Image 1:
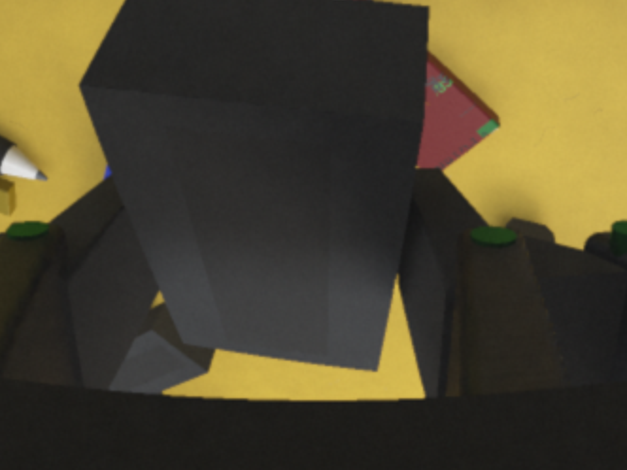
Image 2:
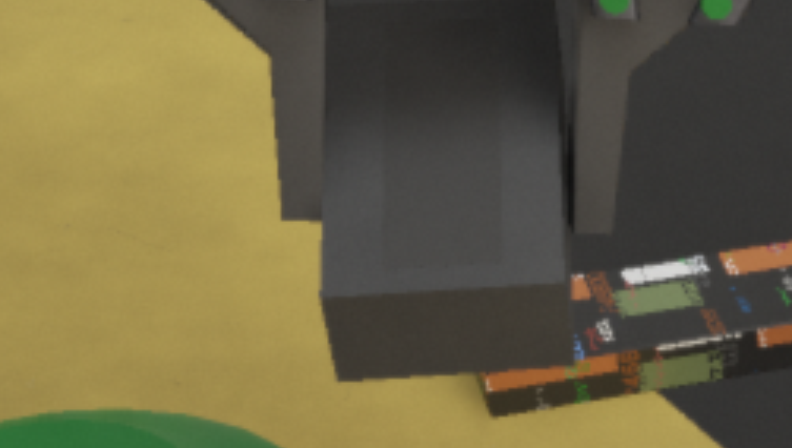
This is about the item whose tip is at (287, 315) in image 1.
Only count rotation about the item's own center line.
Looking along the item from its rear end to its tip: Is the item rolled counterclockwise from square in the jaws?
No
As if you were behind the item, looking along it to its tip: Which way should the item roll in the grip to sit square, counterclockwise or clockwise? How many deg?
Counterclockwise, 8°
